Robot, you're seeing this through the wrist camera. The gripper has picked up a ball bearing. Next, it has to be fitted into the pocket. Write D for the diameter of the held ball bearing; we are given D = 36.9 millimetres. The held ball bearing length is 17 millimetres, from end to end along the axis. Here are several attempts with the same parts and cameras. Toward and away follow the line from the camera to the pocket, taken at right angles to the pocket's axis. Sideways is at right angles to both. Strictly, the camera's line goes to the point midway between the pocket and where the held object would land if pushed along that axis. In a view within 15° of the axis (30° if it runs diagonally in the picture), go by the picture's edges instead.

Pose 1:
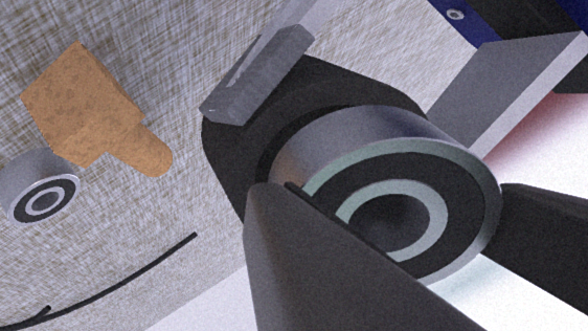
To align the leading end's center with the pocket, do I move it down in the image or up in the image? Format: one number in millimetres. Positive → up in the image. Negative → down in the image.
-2.5
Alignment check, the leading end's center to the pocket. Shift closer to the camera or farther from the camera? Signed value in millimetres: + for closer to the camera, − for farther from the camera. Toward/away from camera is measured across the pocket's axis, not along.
-3.3
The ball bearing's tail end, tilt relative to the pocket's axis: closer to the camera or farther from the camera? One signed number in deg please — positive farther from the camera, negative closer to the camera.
-1
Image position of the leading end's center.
[354, 181]
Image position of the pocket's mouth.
[329, 174]
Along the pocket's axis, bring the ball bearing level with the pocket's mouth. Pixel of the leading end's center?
[328, 160]
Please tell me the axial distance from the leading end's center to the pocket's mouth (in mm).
12.4 mm

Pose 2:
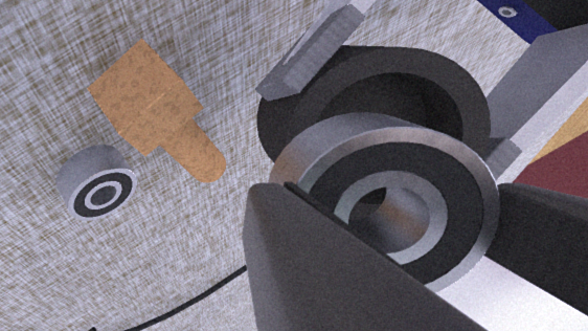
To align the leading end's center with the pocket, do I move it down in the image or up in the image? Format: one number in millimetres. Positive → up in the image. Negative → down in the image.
14.2
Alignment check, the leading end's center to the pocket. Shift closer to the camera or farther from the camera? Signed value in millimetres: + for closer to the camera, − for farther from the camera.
-11.3
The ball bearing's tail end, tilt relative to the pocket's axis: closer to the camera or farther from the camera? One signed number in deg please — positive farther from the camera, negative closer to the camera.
0
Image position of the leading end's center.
[352, 191]
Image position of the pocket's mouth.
[384, 141]
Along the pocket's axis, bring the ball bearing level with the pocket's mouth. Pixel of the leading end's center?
[314, 161]
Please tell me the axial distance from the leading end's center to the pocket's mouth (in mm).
25.5 mm

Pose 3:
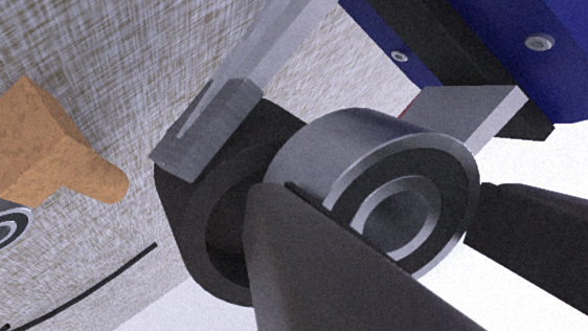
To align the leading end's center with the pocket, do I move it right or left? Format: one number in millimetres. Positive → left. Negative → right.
16.4
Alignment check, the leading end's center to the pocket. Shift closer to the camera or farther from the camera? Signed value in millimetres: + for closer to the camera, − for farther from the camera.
-4.4
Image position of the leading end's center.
[334, 185]
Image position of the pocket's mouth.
[279, 231]
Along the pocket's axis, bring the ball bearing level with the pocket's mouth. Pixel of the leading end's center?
[324, 177]
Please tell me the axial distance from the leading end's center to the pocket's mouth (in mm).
4.3 mm

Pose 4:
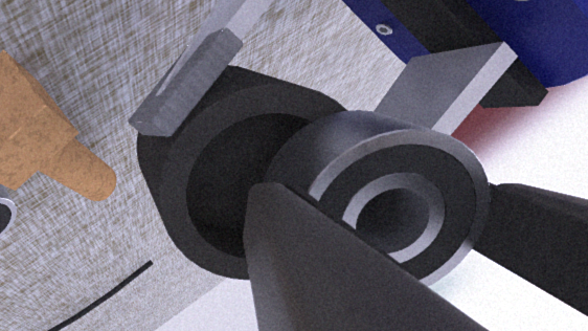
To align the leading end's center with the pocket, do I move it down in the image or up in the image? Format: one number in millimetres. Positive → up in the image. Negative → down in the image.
-10.8
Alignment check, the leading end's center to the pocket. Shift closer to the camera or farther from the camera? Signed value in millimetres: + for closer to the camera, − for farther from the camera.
12.5
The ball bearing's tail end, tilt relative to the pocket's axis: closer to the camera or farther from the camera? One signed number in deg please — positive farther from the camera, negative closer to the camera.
0
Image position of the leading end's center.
[341, 188]
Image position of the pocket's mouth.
[264, 190]
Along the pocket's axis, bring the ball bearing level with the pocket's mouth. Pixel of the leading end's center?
[335, 184]
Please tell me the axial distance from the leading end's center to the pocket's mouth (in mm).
2.6 mm
